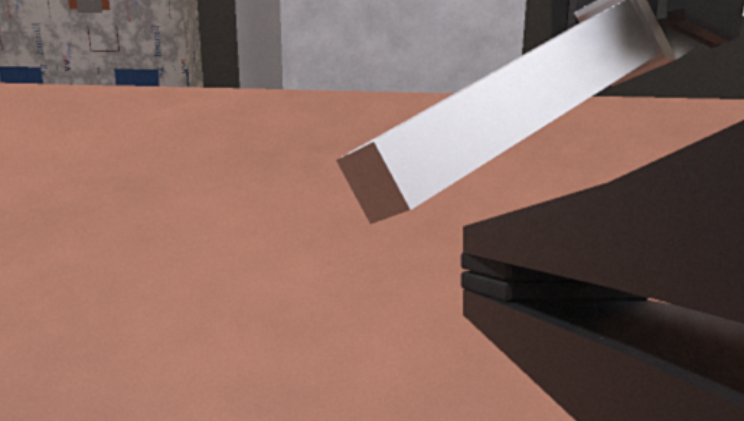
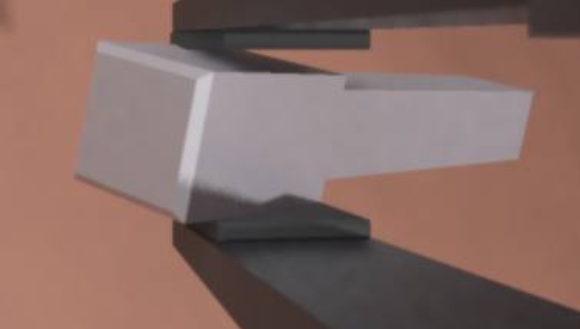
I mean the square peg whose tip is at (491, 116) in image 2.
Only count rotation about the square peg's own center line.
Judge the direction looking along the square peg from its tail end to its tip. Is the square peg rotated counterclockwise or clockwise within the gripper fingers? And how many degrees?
12° clockwise

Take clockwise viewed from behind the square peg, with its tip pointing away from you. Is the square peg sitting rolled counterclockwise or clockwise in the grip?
clockwise

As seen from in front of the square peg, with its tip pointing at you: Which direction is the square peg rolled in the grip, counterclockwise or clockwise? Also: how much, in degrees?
12° counterclockwise

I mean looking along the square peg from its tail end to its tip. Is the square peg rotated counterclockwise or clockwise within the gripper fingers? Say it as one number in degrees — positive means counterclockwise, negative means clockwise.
-12
